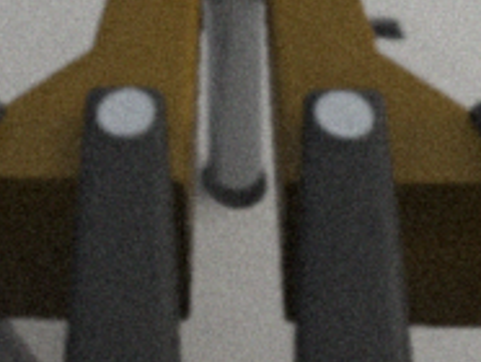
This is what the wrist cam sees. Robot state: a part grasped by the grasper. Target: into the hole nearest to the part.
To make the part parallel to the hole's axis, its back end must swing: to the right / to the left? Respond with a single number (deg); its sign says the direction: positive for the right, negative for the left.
+9
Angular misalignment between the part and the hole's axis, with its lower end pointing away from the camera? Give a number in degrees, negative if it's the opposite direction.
+4
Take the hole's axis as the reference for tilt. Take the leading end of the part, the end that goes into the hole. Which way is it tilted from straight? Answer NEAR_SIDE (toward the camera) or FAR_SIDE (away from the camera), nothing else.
FAR_SIDE
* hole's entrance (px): (233, 177)
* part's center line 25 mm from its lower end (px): (233, 22)
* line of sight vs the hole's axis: 44 degrees
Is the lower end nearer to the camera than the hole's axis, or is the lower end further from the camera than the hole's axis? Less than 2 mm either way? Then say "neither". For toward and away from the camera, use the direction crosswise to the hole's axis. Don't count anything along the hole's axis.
neither
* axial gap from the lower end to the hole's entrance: 2.4 mm
